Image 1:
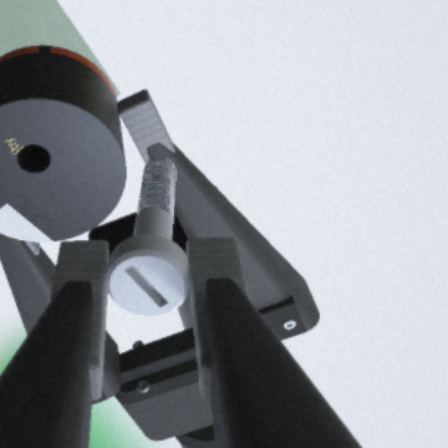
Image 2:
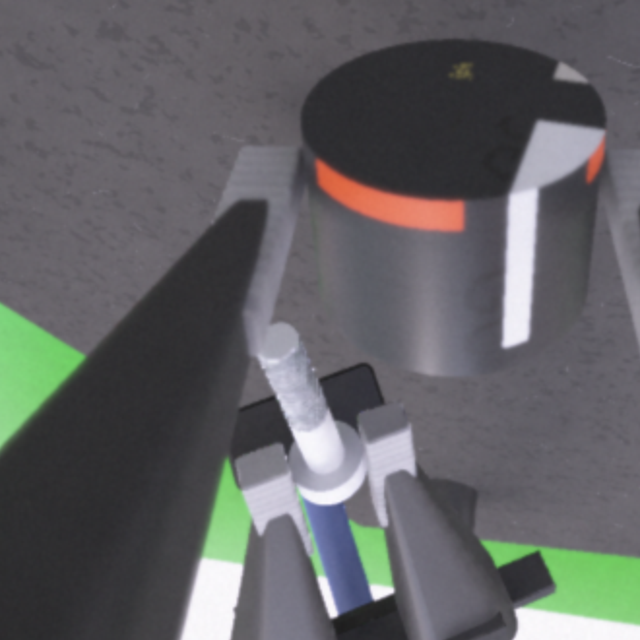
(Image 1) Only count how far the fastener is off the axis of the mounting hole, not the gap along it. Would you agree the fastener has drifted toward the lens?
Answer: Yes

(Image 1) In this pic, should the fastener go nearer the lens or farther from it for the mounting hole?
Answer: Farther

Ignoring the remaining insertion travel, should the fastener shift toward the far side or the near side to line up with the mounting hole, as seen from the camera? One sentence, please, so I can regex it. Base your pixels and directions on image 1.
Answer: It should shift toward the far side.

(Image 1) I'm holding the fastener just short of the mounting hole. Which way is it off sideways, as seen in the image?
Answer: Right.

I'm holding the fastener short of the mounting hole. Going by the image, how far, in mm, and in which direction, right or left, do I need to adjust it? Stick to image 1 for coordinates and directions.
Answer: 31 mm, left

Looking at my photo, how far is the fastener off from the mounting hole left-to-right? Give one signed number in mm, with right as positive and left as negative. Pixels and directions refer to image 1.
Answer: +31 mm

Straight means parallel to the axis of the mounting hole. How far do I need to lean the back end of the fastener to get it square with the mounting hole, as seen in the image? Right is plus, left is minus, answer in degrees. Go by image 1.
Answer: 9°

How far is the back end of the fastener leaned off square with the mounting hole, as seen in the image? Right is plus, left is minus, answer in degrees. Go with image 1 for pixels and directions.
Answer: -9°

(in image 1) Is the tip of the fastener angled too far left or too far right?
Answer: Too far right

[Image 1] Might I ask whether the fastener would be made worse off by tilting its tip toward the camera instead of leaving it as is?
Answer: No

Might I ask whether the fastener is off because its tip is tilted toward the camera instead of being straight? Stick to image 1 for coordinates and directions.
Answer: No
